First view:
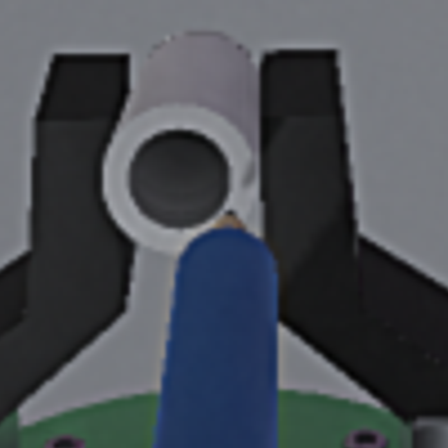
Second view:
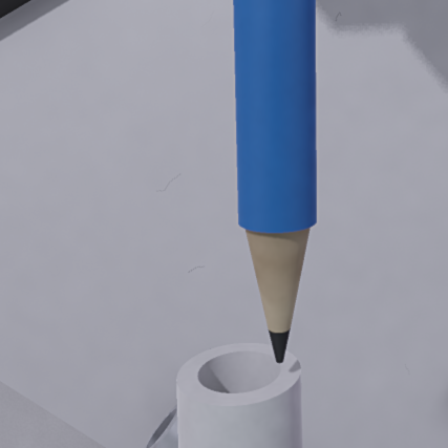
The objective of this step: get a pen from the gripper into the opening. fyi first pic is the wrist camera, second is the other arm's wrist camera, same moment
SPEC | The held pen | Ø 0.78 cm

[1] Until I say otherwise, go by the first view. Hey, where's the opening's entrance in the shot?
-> (179, 179)
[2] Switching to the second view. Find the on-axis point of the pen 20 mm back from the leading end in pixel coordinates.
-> (276, 167)
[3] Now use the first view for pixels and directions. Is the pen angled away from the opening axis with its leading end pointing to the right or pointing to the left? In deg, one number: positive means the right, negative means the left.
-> -0.6
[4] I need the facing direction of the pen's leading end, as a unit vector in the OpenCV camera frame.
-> [-0.04, -0.23, 0.97]
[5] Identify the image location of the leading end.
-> (230, 213)
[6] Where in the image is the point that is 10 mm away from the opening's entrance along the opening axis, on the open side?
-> (172, 209)
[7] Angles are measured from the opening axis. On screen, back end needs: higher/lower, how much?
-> Higher, 4.0°
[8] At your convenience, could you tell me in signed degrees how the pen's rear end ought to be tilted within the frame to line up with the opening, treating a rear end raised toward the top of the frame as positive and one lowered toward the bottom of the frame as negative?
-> +4.0°
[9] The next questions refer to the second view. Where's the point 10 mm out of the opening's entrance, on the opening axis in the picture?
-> (237, 277)
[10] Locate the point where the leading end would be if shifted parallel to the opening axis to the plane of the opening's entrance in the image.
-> (280, 381)
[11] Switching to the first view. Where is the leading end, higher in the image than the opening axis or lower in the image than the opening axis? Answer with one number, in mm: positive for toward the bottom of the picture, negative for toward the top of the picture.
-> 2.5
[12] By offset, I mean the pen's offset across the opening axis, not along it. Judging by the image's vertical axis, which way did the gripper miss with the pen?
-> Down
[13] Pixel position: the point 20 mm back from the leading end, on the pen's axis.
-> (224, 299)
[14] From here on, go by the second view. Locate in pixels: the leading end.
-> (279, 361)
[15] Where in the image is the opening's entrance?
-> (239, 370)
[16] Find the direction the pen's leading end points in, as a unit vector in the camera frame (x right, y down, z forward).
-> [0.01, 1.00, 0.10]
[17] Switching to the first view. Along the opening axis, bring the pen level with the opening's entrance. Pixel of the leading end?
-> (231, 207)
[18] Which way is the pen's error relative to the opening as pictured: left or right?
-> Right
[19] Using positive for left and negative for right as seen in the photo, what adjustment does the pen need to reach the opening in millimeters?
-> +4.4 mm
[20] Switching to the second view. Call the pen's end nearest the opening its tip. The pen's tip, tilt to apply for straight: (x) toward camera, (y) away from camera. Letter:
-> x
